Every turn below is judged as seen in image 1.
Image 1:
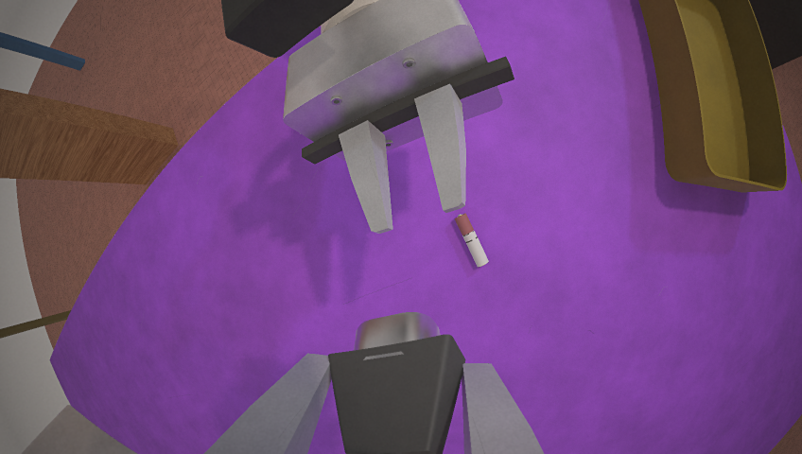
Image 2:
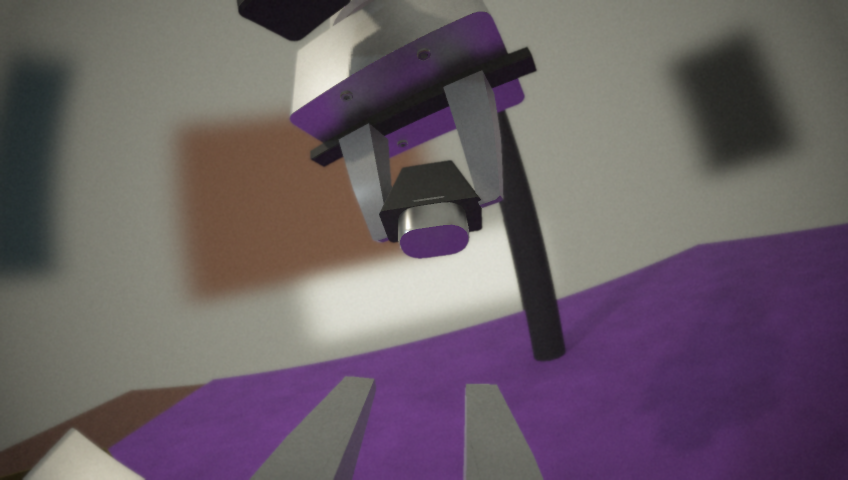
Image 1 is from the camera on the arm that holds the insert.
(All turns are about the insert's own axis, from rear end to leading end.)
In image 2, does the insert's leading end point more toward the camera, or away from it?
Toward

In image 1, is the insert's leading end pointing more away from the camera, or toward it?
Away

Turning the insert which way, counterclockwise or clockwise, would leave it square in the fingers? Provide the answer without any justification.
Clockwise
